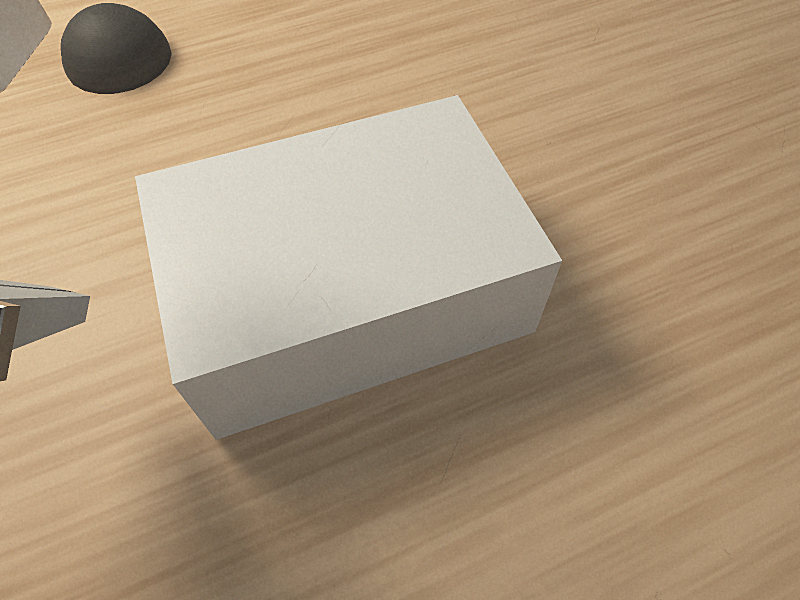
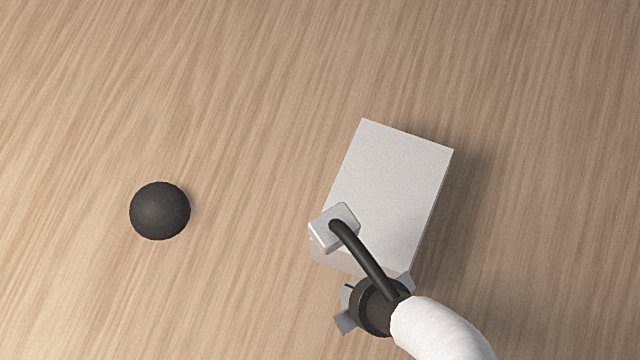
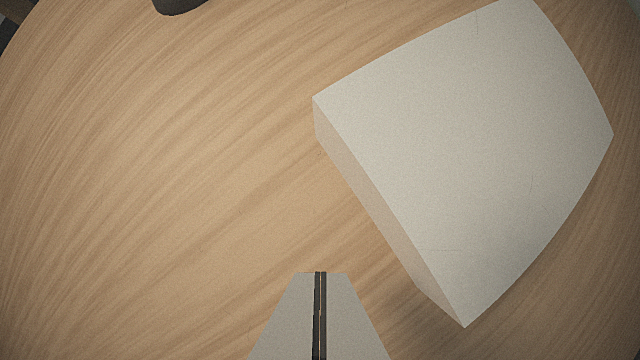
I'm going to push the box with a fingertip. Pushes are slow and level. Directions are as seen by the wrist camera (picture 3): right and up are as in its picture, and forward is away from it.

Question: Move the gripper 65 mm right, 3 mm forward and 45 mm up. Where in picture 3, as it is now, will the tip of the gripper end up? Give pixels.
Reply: [479, 157]

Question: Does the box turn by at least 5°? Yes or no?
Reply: No
